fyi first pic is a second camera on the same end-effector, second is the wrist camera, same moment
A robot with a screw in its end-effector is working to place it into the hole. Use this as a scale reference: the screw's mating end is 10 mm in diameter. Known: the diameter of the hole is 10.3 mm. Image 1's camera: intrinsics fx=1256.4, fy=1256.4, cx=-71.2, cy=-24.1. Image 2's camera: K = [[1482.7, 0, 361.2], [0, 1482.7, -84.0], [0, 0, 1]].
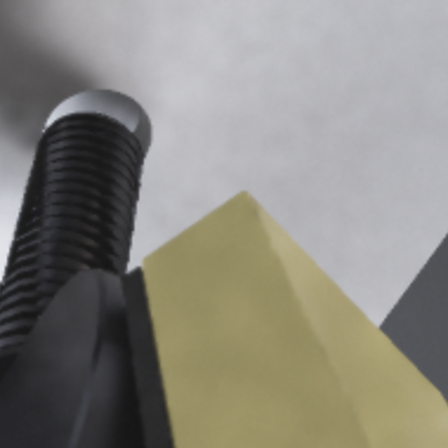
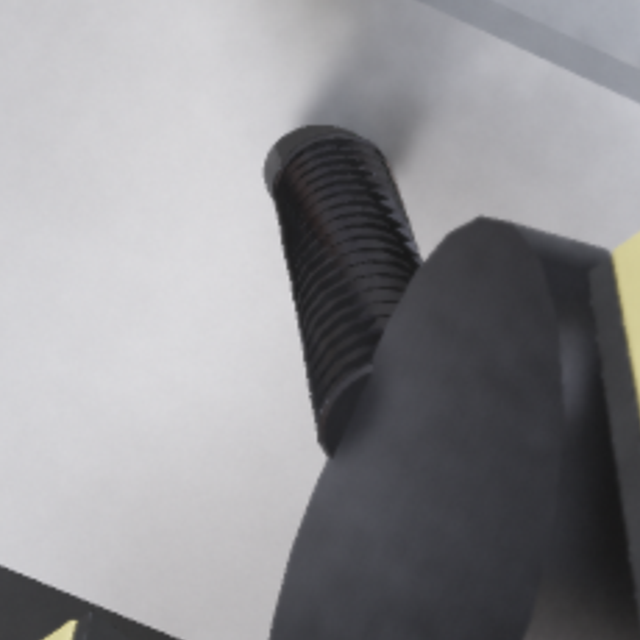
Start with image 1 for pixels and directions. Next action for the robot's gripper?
Swing the screw's rear end 16° right, pivoting on its tip. Move the screw 1.0 mm right. Then push it straight in.
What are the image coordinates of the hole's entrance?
(97, 137)
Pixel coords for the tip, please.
(90, 153)
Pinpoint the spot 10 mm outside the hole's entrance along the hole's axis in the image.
(114, 195)
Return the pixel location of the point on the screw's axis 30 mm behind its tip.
(39, 395)
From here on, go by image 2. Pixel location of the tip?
(333, 183)
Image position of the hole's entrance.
(325, 177)
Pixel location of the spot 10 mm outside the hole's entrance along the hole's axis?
(308, 254)
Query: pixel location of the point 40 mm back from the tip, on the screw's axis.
(426, 539)
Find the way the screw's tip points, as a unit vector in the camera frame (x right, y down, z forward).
[-0.15, -0.33, 0.93]
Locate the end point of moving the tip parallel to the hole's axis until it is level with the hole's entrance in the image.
(335, 171)
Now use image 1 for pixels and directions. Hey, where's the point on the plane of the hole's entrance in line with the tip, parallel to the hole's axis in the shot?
(88, 143)
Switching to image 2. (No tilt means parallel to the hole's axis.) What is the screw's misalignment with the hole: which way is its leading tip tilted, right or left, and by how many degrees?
Left, 13 degrees
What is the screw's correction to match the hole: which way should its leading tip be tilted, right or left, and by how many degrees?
Right, 13 degrees
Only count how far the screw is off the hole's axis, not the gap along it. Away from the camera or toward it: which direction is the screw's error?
Toward the camera.
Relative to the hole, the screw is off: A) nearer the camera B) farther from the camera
A
